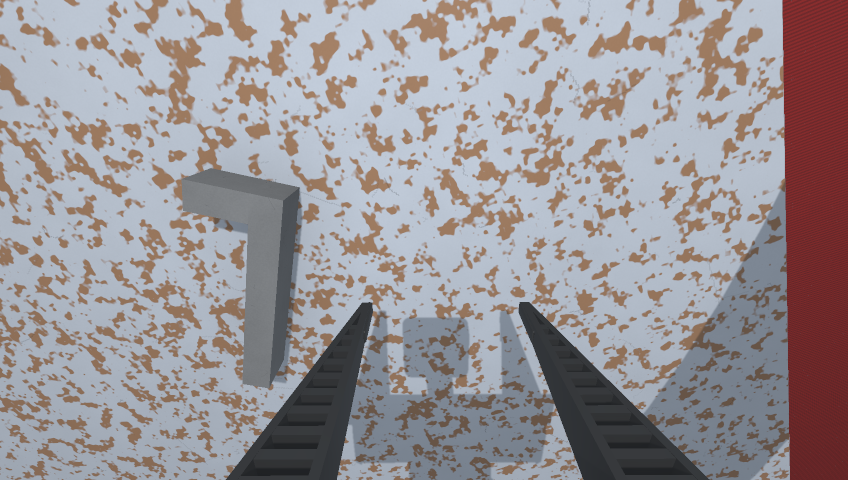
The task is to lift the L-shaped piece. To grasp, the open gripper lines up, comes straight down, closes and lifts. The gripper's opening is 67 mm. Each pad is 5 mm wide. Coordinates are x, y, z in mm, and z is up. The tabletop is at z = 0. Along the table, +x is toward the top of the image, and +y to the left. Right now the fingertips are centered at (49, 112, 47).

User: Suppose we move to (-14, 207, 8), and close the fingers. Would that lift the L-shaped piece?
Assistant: Yes.

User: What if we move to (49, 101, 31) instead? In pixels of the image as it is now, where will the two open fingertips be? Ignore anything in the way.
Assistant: (398, 289) and (532, 289)
